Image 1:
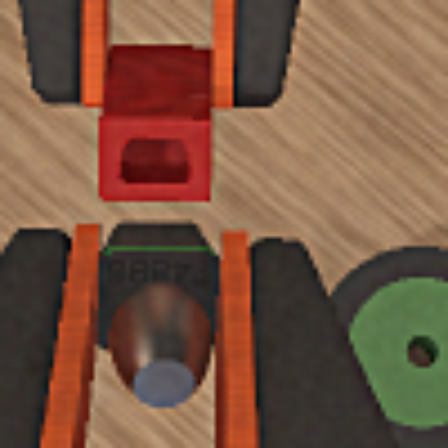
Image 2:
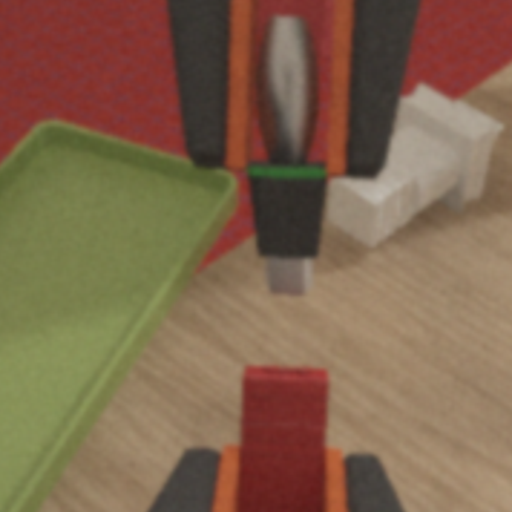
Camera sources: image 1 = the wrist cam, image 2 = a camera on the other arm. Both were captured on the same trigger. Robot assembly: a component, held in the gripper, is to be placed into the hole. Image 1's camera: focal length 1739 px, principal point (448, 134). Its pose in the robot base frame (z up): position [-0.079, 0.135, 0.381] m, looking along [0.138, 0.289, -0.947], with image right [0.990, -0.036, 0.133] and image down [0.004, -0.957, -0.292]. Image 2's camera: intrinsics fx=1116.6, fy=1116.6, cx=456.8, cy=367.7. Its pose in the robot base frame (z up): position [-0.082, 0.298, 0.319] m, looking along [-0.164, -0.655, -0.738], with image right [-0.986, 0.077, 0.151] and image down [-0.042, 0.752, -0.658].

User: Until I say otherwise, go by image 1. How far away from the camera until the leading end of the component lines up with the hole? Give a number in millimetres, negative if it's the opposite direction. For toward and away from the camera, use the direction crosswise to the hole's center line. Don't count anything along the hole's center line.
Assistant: -3.8
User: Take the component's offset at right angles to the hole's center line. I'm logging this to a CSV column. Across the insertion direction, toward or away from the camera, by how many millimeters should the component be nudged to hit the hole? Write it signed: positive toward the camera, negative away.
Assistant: 3.8
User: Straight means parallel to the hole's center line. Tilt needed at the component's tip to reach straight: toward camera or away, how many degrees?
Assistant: Toward, 9°
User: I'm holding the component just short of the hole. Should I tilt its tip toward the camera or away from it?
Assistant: Toward the camera.
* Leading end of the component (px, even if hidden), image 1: (154, 239)
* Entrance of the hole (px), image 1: (155, 162)
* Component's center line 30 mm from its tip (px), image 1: (161, 343)
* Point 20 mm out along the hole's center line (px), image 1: (150, 243)
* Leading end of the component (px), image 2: (288, 292)
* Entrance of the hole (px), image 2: (286, 371)
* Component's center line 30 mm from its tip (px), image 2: (287, 85)
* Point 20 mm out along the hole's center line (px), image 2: (292, 234)
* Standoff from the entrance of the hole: 11.3 mm
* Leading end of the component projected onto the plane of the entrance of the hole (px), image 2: (285, 367)
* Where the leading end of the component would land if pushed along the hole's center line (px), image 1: (157, 193)
